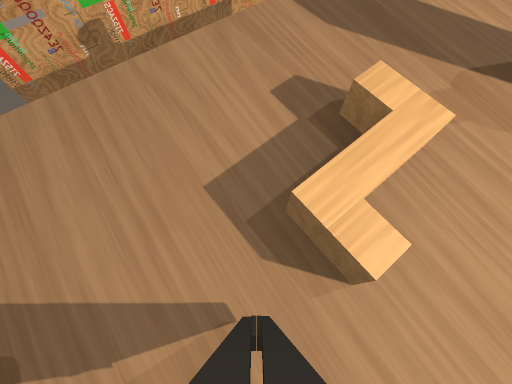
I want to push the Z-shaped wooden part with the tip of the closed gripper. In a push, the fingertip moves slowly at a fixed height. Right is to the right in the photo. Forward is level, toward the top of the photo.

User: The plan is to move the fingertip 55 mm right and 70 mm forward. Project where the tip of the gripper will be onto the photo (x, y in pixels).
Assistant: (349, 191)

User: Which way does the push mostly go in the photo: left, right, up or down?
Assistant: up

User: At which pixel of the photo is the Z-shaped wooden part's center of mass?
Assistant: (367, 165)

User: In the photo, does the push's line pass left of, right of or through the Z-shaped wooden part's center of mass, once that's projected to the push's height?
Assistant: Through it

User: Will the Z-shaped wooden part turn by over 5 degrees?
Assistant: No

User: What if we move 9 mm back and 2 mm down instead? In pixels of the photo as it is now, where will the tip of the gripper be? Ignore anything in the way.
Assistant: (256, 344)

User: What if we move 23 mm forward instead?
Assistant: (256, 274)
